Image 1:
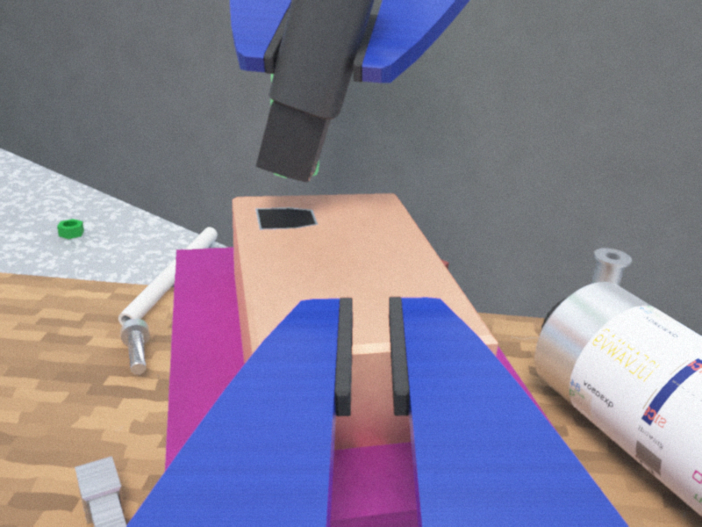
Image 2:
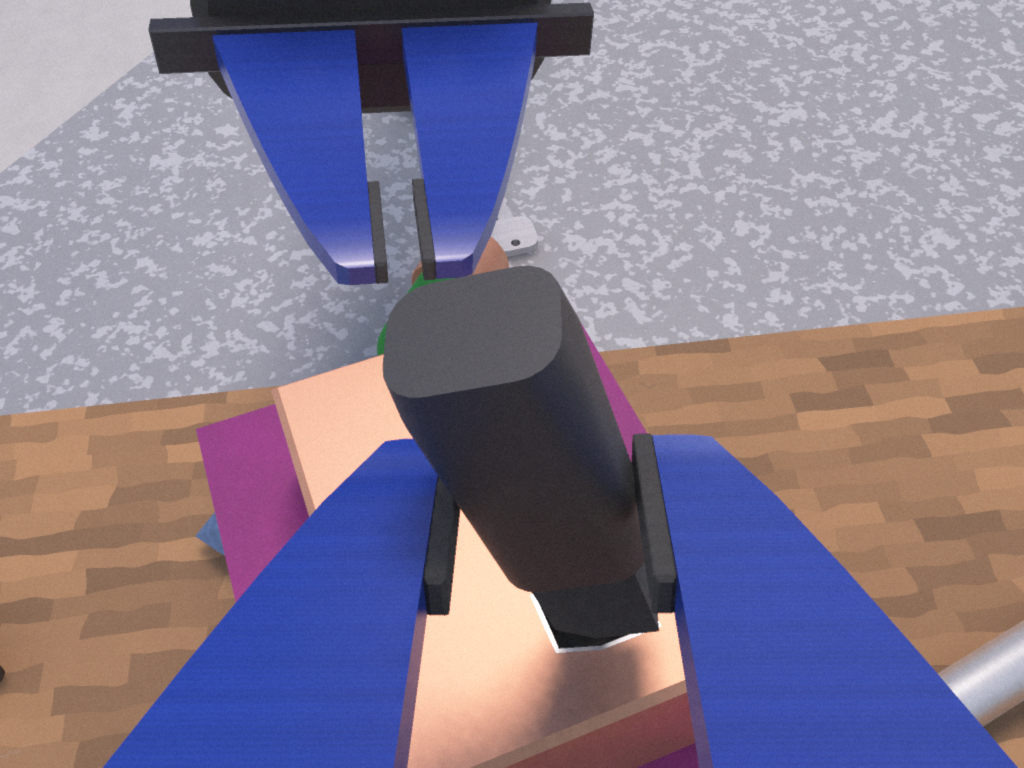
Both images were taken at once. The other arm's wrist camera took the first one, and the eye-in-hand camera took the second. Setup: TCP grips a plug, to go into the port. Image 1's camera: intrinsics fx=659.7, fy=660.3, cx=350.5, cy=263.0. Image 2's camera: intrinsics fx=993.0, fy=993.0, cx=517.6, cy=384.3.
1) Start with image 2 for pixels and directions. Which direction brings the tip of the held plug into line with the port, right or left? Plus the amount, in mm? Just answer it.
2 mm left
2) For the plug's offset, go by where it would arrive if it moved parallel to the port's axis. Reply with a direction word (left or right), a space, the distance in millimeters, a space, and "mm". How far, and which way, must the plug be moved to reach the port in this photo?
left 2 mm
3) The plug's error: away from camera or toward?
Toward the camera.
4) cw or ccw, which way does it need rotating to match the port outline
ccw
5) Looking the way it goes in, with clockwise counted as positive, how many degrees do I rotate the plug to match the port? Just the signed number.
-22
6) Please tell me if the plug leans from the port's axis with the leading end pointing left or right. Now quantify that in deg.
13° right
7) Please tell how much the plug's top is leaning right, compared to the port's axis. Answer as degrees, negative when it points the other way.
-13
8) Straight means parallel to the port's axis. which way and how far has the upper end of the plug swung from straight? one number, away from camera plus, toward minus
-4°
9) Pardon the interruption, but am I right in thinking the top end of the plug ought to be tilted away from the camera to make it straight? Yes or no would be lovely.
Yes
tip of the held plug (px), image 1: (286, 169)
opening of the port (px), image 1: (286, 218)
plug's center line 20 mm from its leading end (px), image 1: (306, 96)
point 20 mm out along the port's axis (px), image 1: (287, 145)
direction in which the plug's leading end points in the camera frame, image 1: [-0.30, 0.85, 0.44]
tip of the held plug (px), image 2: (604, 594)
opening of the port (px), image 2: (592, 604)
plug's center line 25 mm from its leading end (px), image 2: (560, 506)
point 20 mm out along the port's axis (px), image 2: (594, 534)
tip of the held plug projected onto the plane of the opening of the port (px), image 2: (602, 633)
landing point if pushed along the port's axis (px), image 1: (286, 210)
